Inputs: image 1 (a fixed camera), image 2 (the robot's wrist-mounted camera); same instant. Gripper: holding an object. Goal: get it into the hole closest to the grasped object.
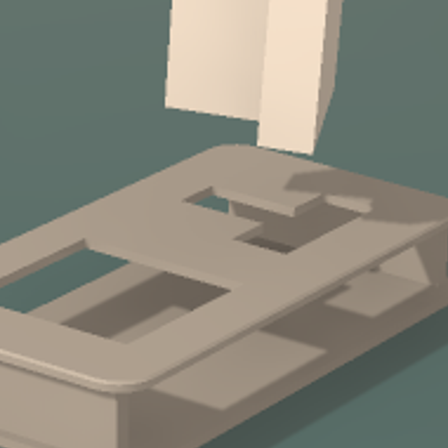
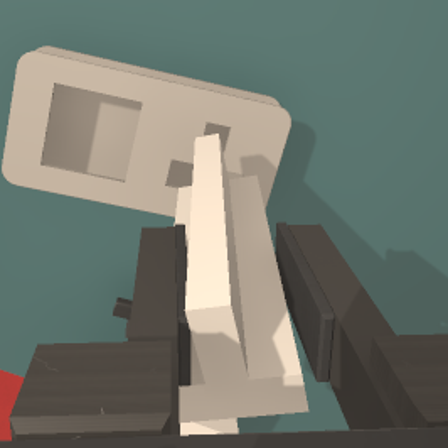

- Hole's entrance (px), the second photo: (209, 159)
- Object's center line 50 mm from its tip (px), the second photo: (220, 314)
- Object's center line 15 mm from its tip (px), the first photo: (253, 19)
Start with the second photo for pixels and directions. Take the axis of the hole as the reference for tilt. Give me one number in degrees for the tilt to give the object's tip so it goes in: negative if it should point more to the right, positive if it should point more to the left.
+6°
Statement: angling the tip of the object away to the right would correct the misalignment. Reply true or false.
false
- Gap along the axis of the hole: 16.2 mm
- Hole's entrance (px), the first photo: (264, 211)
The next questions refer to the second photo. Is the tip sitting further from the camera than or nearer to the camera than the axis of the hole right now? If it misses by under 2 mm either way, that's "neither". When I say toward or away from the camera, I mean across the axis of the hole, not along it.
Nearer
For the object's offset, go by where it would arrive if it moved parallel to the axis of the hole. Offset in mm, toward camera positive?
3.1 mm
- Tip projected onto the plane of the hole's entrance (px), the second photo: (210, 150)
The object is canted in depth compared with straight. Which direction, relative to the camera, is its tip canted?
Toward the camera
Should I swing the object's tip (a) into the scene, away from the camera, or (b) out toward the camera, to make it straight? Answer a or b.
a
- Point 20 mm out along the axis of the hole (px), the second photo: (216, 187)
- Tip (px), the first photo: (246, 108)
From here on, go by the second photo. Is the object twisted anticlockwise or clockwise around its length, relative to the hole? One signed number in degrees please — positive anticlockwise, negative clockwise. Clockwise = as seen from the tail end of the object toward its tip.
26
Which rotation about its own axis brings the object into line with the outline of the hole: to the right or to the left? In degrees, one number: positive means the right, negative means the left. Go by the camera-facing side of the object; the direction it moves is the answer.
26
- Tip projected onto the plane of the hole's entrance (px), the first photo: (244, 208)
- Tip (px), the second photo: (215, 171)
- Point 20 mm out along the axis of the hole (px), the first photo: (266, 88)
